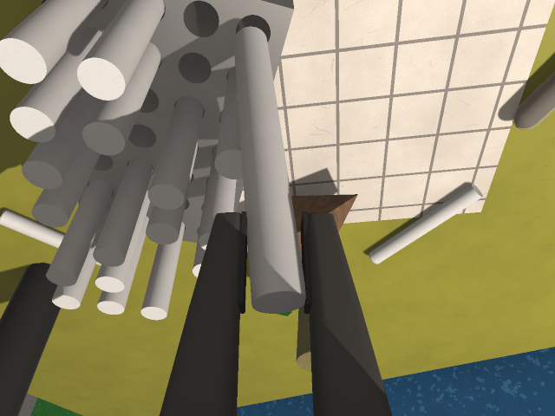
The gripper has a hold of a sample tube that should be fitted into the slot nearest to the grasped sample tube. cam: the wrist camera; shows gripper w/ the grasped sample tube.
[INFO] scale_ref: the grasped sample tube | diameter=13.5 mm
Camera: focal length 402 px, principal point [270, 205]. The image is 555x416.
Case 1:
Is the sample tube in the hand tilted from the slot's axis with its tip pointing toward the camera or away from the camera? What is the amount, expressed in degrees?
Toward, 8°
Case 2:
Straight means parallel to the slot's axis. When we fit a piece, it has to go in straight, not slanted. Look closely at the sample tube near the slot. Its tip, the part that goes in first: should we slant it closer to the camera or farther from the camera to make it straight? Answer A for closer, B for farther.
B
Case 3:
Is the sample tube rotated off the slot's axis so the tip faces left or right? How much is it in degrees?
Left, 6°
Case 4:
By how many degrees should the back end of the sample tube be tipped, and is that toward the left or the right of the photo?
6°, toward the left.
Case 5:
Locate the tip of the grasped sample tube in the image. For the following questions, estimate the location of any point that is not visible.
[250, 41]
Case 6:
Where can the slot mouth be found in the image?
[253, 32]
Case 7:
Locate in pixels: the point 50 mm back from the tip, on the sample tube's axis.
[259, 126]
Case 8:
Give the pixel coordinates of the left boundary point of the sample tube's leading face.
[235, 40]
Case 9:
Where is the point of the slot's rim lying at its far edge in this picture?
[251, 49]
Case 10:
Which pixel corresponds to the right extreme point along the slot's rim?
[270, 34]
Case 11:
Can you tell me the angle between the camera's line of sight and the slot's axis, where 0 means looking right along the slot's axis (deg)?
22°
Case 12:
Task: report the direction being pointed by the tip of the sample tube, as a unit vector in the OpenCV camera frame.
[-0.09, -0.80, 0.59]
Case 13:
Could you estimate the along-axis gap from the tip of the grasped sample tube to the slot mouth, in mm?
9.1 mm
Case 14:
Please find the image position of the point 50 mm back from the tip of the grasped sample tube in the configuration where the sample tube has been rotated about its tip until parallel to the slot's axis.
[244, 107]
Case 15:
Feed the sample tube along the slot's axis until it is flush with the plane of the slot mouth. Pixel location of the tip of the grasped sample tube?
[251, 32]
